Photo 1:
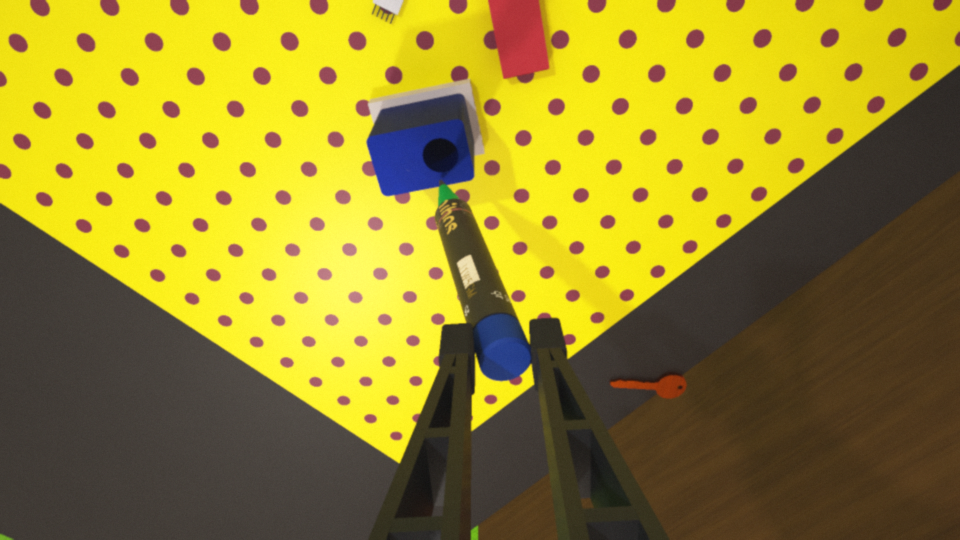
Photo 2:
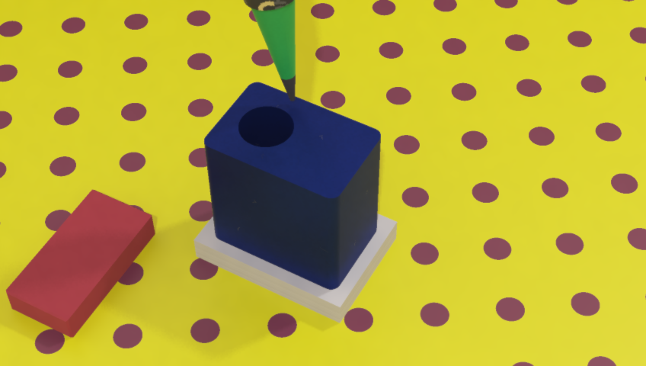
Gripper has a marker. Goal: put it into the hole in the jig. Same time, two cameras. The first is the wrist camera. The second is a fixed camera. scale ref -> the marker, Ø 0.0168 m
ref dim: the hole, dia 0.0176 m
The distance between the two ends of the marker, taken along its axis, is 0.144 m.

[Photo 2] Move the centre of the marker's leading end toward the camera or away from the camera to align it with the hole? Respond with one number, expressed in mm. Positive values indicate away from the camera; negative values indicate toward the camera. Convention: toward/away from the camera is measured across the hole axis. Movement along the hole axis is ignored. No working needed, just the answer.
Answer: -8.9
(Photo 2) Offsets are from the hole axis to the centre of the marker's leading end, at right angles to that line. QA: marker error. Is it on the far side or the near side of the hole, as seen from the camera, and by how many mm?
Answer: Far side, 8.9 mm
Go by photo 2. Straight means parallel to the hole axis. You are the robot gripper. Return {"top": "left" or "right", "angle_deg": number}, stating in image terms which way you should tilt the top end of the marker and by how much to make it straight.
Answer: {"top": "right", "angle_deg": 7}
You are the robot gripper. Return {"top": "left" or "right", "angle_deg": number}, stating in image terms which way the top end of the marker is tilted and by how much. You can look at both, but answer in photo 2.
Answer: {"top": "left", "angle_deg": 7}
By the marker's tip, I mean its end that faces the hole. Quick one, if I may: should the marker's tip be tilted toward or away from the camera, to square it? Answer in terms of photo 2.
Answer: Away
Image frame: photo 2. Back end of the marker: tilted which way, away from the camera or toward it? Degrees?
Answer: Away from the camera, 8°
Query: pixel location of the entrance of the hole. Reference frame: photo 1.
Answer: (440, 155)
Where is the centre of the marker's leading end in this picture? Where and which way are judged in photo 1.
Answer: (440, 181)
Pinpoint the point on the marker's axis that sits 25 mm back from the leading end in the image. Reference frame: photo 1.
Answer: (448, 201)
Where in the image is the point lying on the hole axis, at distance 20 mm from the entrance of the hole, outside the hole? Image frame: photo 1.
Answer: (438, 170)
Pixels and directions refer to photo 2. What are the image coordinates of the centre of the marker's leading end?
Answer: (292, 99)
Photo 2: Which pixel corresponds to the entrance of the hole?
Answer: (266, 126)
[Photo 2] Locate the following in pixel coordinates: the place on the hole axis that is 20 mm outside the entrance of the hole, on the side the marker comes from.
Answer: (263, 81)
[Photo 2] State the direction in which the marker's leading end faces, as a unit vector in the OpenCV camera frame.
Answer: [0.14, 0.72, 0.68]
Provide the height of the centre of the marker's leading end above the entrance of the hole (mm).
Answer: 2.4
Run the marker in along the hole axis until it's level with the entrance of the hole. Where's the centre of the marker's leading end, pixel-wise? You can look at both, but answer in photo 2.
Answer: (292, 104)
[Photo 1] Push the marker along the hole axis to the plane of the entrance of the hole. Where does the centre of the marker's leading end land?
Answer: (441, 179)
